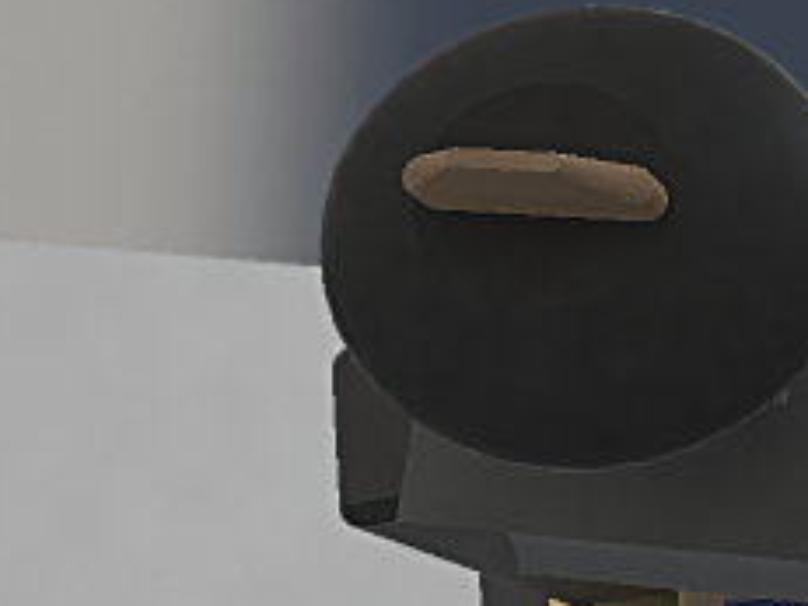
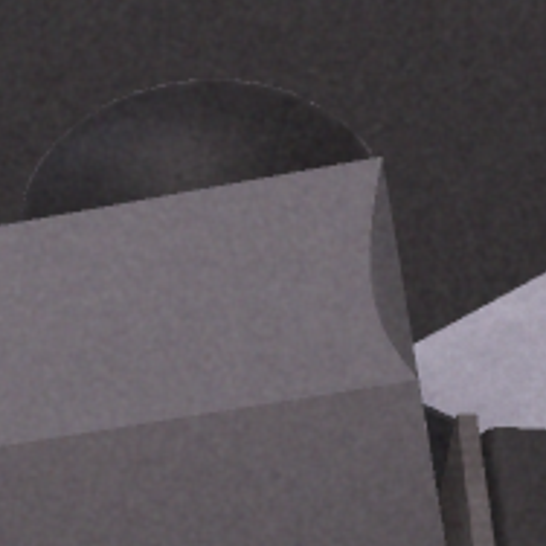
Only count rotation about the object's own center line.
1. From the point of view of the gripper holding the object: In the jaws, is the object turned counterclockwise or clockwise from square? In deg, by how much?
14.4° counterclockwise

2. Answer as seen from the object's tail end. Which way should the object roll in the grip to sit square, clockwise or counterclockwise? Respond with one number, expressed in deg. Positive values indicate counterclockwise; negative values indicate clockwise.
-14.4
